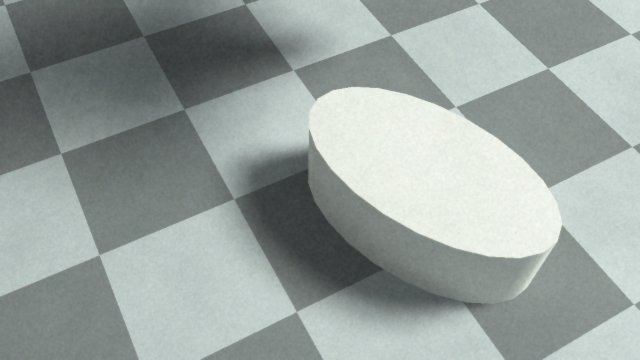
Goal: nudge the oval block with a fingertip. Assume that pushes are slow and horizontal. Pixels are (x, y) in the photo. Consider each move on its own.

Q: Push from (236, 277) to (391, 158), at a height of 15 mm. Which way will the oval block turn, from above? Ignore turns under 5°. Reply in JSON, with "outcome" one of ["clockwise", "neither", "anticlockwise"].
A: {"outcome": "clockwise"}

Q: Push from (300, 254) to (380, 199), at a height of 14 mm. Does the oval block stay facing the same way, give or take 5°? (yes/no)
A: no

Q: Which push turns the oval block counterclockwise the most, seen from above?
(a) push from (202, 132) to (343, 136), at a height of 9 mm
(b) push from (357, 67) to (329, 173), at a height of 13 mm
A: (b)

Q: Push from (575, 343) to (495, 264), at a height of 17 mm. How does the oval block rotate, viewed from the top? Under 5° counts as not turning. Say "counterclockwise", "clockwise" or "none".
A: none

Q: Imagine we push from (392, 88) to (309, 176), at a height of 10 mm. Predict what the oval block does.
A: It slides, and turns counterclockwise by about 45° (seen from above).

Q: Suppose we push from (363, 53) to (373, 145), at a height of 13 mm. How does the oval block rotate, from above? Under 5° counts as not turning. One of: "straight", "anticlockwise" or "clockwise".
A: anticlockwise

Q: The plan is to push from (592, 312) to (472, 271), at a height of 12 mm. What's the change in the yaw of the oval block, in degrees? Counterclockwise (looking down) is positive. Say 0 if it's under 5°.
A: -12

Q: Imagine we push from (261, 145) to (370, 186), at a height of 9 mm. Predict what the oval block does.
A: It slides along with almost no turn.
